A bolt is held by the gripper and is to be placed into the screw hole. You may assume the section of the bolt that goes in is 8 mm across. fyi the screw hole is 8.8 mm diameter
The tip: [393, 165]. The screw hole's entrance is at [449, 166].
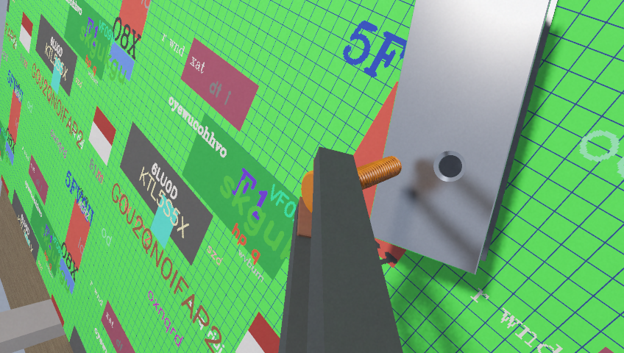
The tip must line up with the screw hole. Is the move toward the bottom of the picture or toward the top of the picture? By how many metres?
Down, 0.0001 m
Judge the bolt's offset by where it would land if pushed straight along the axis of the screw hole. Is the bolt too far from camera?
Yes
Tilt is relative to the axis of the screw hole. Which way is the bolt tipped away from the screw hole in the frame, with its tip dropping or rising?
rising
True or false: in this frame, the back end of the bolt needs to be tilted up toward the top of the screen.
True
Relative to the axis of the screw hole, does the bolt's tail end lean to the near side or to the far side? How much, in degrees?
Far side, 13 deg
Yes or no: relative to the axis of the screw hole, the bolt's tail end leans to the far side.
Yes
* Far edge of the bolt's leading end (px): [384, 165]
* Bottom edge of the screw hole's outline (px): [449, 177]
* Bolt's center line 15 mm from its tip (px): [368, 175]
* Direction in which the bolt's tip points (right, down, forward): [0.73, -0.26, 0.64]
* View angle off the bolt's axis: 37 deg
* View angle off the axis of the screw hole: 14 deg
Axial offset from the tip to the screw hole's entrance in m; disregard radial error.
Can't tell exactly when looking along the axis: probably 0.0090 to 0.0230 m. A look from the side would help.
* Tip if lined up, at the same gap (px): [437, 166]
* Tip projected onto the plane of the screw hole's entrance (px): [409, 166]
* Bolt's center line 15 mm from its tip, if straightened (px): [375, 165]
